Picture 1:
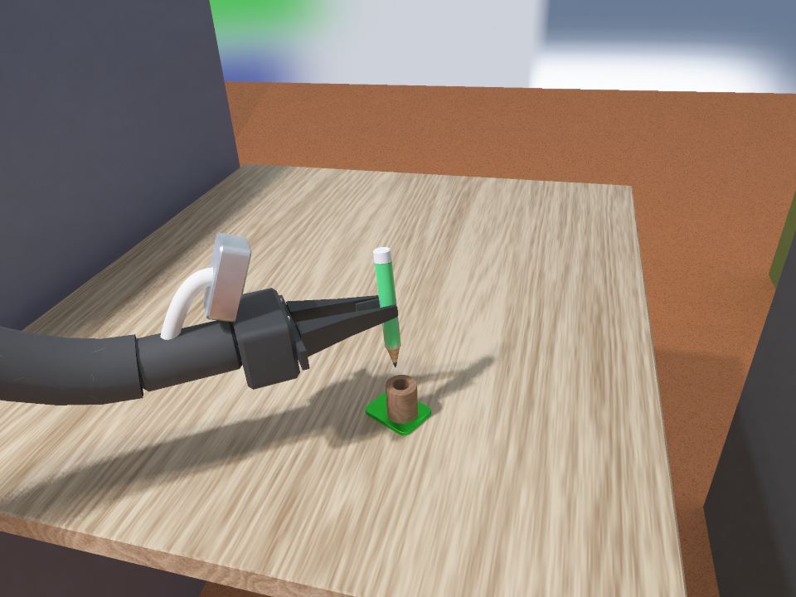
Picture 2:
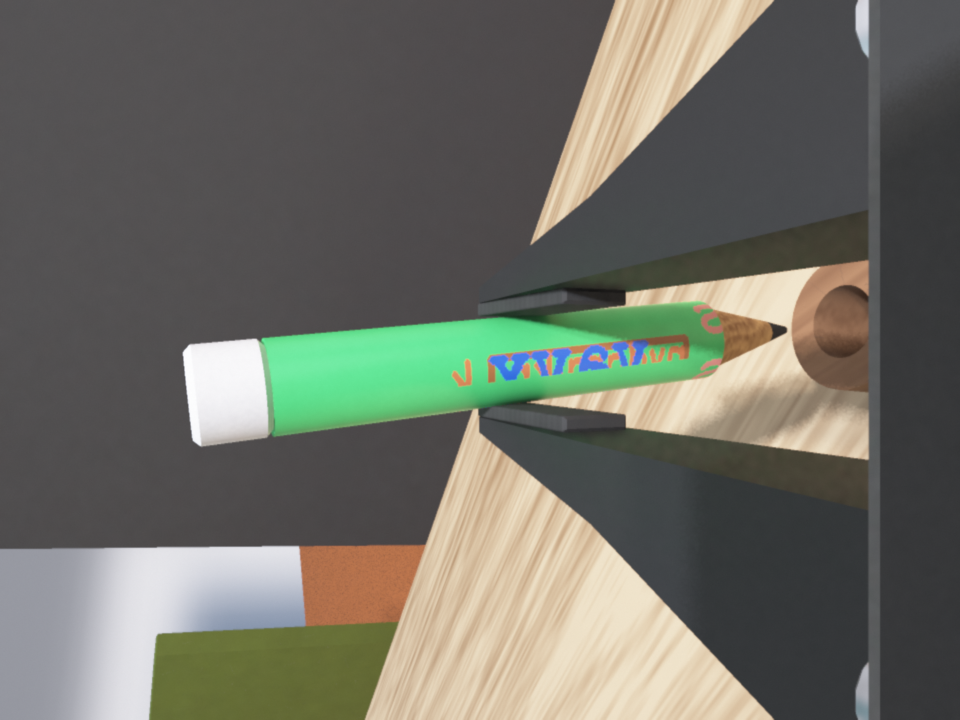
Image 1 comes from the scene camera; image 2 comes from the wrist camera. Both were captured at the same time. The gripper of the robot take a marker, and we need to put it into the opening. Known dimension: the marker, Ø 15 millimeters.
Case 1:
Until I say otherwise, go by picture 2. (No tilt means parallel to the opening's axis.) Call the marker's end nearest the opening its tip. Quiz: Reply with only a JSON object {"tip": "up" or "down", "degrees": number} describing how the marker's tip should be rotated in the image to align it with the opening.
{"tip": "down", "degrees": 11}
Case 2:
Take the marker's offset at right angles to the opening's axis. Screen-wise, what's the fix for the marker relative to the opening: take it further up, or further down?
Take it further up on the screen.
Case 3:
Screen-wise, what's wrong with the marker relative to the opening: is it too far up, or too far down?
It's too far down on the screen.
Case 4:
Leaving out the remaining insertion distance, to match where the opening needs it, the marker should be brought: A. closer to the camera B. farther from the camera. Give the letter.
B
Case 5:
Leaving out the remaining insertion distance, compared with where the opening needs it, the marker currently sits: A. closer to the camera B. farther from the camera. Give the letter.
A
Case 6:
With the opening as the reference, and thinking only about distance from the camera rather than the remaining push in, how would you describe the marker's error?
Closer to the camera than the target
